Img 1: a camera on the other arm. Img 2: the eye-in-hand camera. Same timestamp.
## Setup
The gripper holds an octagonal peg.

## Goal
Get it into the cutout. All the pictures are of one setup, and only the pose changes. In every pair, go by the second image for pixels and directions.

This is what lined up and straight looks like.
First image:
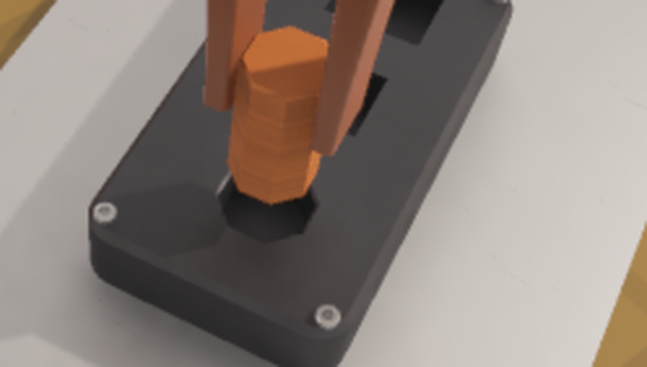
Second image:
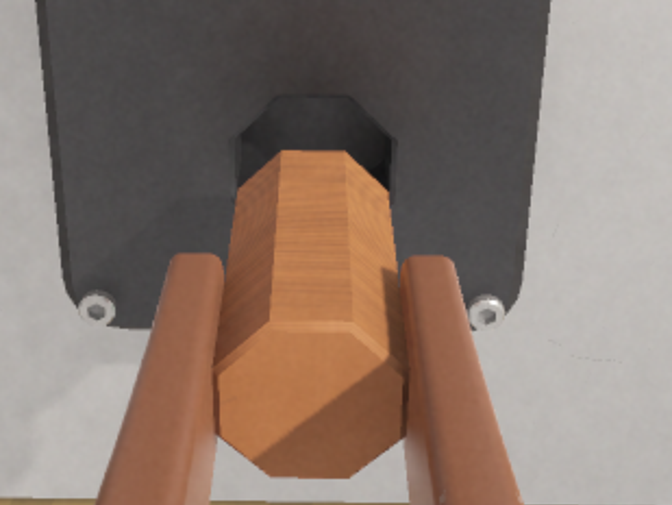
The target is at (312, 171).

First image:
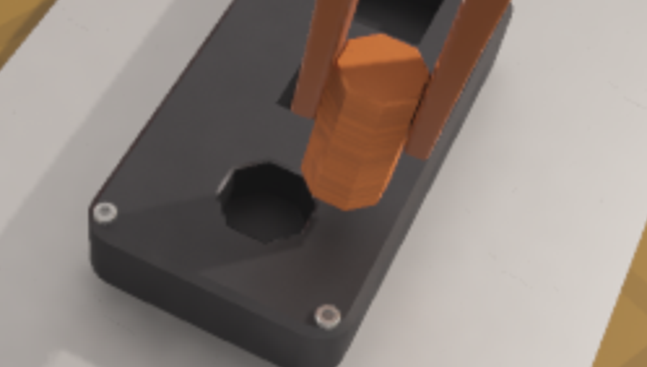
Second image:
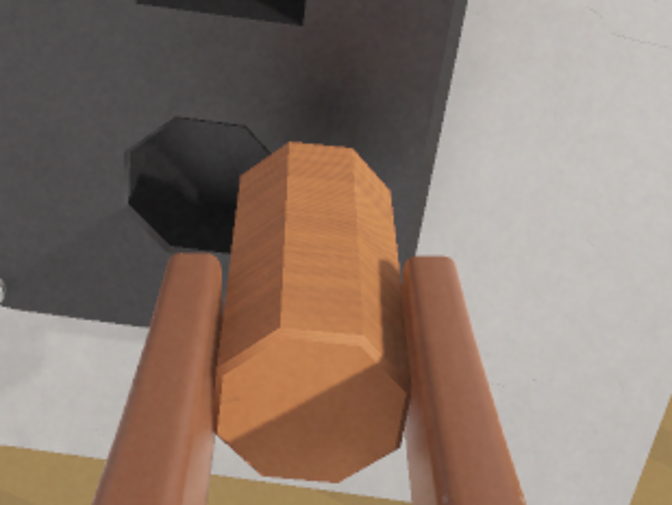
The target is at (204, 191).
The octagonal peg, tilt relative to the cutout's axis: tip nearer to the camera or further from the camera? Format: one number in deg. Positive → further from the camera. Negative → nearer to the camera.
3
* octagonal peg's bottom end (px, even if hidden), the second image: (312, 206)
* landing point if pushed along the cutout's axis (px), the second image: (317, 162)
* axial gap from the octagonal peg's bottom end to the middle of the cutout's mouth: 10.5 mm

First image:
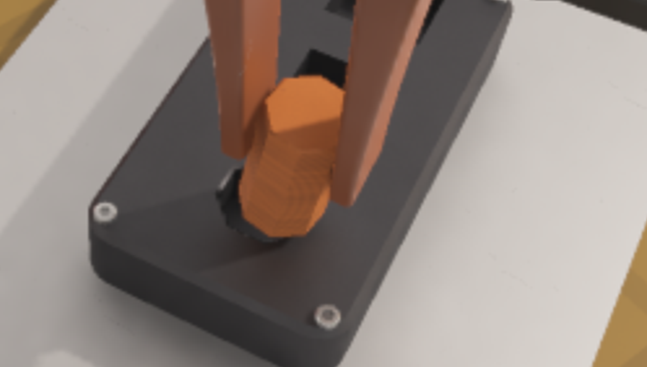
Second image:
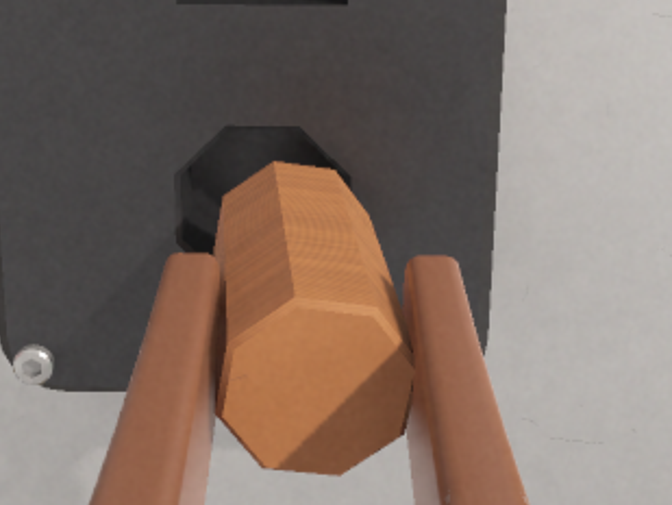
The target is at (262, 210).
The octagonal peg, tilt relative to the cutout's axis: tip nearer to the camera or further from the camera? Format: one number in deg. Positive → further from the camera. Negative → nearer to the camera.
-2
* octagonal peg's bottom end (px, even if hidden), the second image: (291, 231)
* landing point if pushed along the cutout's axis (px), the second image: (291, 221)
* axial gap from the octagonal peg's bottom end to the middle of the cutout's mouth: 3.5 mm

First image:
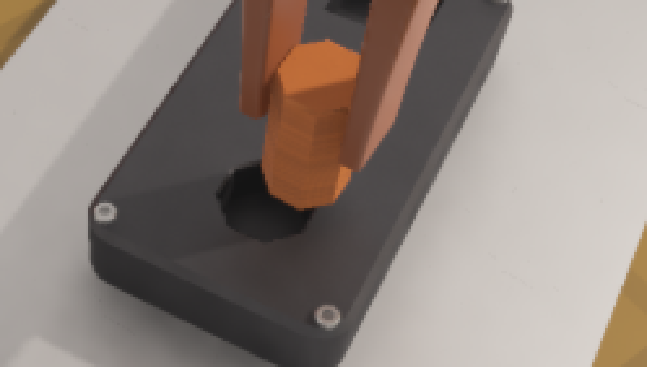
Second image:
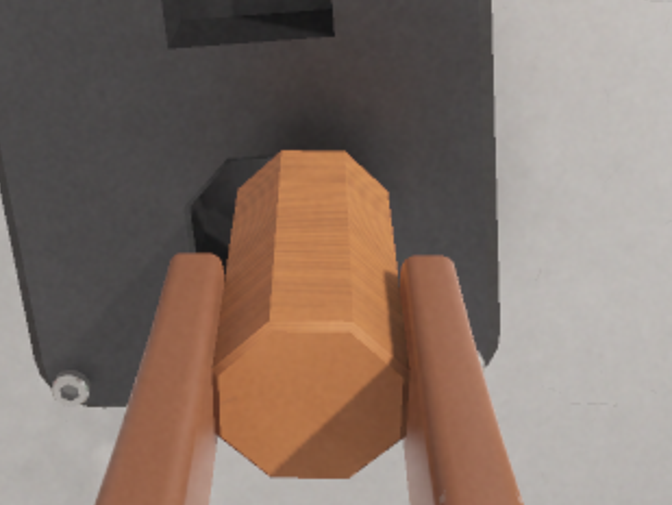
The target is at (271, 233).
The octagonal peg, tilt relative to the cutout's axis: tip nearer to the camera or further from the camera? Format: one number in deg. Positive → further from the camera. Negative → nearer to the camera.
-3
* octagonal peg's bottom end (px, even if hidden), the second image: (312, 214)
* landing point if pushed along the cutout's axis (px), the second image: (313, 190)
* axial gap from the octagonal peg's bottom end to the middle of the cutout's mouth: 7.0 mm
